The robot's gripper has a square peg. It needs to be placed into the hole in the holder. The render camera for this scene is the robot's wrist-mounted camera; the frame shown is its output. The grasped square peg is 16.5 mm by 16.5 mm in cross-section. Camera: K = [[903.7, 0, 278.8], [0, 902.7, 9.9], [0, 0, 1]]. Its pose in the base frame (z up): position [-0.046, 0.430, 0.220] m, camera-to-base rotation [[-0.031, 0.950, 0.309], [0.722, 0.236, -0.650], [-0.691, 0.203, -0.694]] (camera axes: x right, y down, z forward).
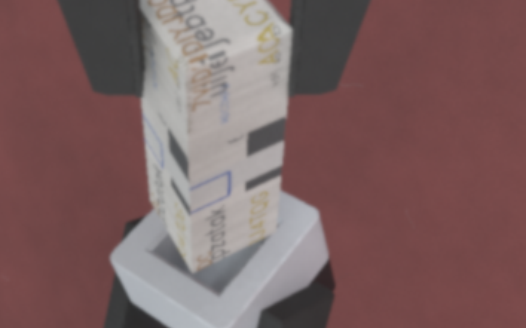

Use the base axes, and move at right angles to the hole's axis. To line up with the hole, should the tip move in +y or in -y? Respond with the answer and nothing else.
-y
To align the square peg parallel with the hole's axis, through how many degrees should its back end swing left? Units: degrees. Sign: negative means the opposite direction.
11
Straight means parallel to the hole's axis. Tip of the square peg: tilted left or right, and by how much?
Left by 11°
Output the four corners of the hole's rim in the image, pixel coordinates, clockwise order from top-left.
(209, 184), (277, 220), (218, 290), (150, 248)
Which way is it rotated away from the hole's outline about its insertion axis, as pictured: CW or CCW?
CW
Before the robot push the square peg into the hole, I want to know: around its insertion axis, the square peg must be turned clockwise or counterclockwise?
Counterclockwise
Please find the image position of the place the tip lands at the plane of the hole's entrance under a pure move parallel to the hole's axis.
(220, 239)
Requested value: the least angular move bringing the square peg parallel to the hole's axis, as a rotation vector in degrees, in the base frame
[6, 5, 11]
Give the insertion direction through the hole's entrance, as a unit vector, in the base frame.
[0.90, -0.12, -0.41]
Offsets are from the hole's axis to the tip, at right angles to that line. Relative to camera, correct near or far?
Far
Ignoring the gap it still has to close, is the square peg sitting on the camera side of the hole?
Yes
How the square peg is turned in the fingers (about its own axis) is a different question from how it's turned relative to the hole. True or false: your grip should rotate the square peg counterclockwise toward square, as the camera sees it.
False
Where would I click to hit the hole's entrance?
(214, 234)
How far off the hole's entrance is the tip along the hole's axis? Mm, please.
6.1 mm
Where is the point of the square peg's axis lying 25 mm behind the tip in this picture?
(212, 133)
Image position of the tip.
(212, 219)
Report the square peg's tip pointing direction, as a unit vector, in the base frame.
[0.90, -0.32, -0.31]
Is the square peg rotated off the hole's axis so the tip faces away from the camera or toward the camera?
Away
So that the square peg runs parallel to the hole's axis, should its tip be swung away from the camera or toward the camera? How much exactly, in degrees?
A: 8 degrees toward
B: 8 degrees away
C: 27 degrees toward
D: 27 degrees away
A
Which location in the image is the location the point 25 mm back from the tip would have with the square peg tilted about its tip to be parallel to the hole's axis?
(178, 127)
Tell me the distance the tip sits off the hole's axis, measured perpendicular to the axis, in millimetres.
1.8
